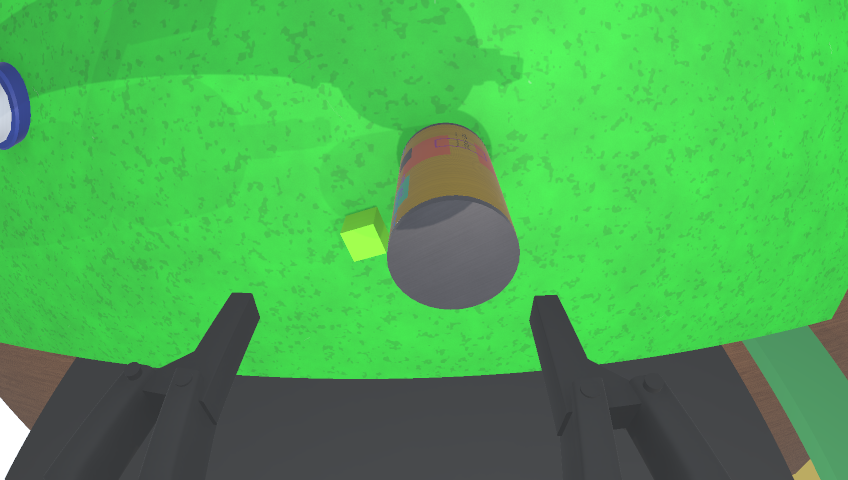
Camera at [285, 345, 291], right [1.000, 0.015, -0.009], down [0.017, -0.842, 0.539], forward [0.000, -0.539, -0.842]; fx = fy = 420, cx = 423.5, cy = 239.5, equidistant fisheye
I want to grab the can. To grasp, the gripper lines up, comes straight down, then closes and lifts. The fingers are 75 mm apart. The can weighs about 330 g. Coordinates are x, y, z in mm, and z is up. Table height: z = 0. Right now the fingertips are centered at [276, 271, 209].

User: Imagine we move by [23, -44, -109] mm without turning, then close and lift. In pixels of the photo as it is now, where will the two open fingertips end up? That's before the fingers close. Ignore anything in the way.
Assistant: [380, 234] and [519, 234]

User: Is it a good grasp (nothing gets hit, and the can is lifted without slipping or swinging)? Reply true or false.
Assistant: true
